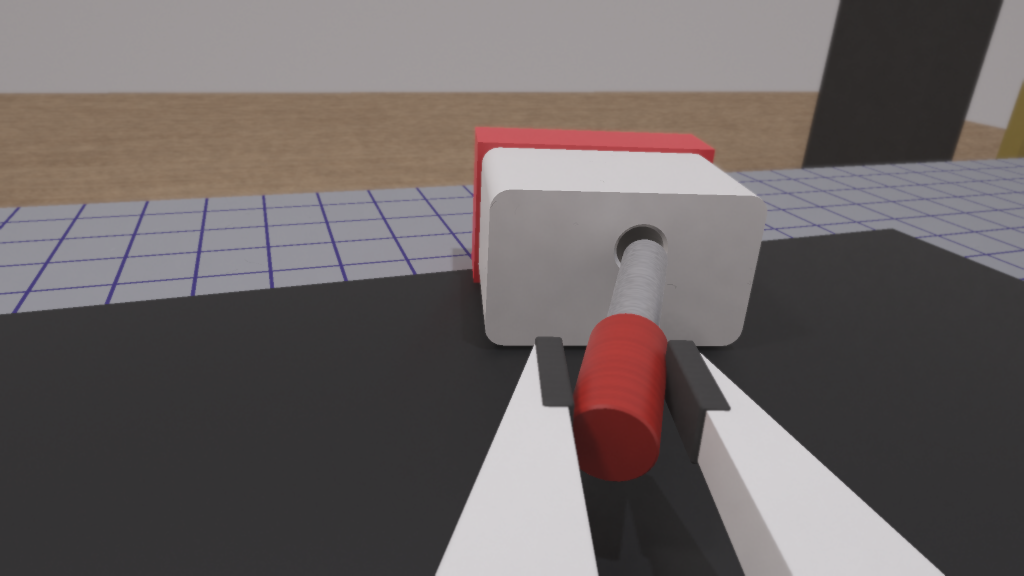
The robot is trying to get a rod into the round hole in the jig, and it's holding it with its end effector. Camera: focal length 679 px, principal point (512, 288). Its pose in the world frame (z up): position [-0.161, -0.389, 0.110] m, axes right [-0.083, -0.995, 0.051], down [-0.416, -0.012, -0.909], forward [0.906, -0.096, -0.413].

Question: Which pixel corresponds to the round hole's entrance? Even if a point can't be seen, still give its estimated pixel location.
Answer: (640, 250)
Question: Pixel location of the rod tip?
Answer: (644, 260)
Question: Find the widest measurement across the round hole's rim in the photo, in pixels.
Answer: 49 px
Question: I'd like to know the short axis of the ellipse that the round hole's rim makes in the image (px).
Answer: 43 px
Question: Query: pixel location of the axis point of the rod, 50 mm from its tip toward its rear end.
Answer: (627, 349)
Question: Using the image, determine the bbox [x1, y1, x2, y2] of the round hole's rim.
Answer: [617, 227, 664, 272]
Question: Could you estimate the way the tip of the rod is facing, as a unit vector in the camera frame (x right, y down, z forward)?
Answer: [0.25, -0.46, 0.85]
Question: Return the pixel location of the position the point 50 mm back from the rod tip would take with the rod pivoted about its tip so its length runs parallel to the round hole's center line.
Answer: (700, 341)
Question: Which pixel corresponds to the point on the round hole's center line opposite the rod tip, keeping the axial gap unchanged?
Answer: (648, 260)
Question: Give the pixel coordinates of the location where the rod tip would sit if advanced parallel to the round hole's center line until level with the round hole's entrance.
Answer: (637, 249)
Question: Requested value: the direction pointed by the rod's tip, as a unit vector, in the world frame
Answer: [0.94, -0.32, 0.08]
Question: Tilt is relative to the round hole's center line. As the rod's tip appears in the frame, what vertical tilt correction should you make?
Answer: Tip tilted down
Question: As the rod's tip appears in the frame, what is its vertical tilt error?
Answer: Tip tilted up
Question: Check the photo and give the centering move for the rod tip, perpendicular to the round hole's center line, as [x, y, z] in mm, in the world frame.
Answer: [0.0, -1.0, -0.2]
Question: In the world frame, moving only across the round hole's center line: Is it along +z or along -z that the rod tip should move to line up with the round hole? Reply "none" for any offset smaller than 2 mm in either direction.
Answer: none
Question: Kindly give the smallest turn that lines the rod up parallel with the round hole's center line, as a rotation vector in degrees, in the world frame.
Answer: [0, 5, 19]
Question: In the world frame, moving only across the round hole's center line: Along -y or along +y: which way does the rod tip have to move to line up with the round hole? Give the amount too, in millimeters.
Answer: -y, 1.0 mm
